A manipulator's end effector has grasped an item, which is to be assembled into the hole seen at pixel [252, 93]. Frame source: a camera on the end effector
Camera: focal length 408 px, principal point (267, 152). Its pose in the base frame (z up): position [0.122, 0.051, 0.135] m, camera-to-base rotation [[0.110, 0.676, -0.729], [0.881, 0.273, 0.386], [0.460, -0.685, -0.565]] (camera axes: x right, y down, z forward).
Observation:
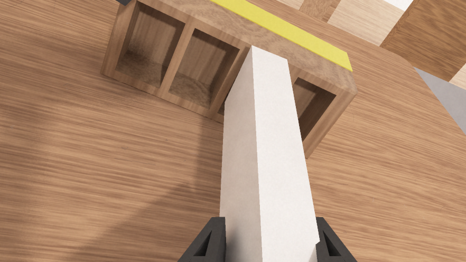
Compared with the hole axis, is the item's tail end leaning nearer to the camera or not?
no

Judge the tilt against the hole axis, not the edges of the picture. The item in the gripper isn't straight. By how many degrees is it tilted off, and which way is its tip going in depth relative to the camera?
2°, tip toward the camera

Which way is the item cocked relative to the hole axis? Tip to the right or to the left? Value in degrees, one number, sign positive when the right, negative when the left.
-4

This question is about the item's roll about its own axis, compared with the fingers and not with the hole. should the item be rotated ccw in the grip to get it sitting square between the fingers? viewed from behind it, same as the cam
yes

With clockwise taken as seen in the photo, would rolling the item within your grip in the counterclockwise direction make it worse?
No

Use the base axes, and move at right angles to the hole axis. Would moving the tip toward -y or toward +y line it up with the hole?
+y

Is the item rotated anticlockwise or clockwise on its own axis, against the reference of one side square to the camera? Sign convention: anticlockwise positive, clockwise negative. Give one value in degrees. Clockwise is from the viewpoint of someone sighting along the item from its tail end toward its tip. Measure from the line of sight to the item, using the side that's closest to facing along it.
-27

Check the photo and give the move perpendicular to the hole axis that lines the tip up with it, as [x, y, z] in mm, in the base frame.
[0.5, 3.8, -11.4]

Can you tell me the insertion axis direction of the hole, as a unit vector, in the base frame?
[-0.99, 0.13, 0.00]

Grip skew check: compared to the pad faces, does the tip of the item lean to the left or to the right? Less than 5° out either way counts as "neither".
neither

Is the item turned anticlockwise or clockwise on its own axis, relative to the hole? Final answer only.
anticlockwise

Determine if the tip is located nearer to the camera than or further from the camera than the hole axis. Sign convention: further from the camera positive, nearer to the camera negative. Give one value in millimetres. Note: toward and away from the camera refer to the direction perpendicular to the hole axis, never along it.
-12.0

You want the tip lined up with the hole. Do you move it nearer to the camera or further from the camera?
further

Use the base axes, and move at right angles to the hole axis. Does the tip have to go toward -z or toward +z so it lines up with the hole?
-z

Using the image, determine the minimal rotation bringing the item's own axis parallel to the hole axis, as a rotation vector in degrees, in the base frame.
[0, 0, -4]
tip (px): (254, 81)
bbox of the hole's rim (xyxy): [217, 53, 290, 129]
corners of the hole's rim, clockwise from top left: (248, 53), (290, 73), (255, 129), (217, 112)
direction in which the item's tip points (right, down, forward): [-0.05, -0.66, 0.75]
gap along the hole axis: 7.4 mm
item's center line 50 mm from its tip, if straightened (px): (251, 141)
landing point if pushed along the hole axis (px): (255, 74)
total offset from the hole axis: 12.0 mm
